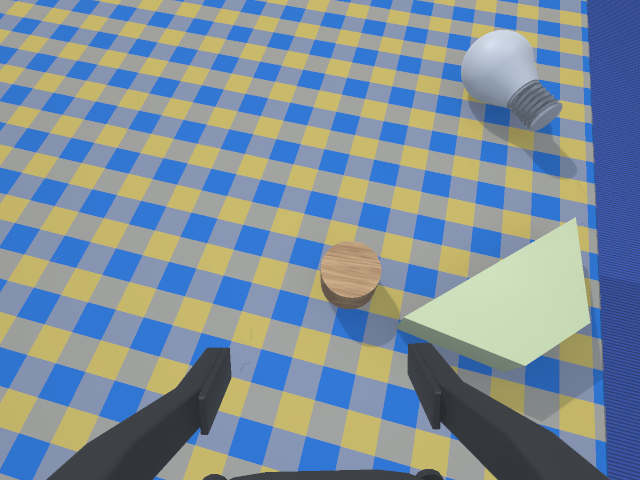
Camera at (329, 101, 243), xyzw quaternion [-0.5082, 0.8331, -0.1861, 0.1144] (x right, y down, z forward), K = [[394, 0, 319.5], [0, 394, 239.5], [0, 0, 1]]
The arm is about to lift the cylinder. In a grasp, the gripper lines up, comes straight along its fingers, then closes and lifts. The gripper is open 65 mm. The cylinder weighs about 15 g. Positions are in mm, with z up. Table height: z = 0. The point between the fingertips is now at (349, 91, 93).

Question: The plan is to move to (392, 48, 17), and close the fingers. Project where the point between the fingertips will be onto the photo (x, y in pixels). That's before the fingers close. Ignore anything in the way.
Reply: (350, 279)

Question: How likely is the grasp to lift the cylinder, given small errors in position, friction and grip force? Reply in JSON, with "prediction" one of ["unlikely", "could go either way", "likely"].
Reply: {"prediction": "likely"}

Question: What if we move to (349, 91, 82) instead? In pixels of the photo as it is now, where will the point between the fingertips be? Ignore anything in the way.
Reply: (319, 364)

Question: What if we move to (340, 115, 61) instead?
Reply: (279, 418)

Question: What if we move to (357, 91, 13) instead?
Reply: (313, 368)

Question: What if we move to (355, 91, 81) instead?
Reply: (312, 350)
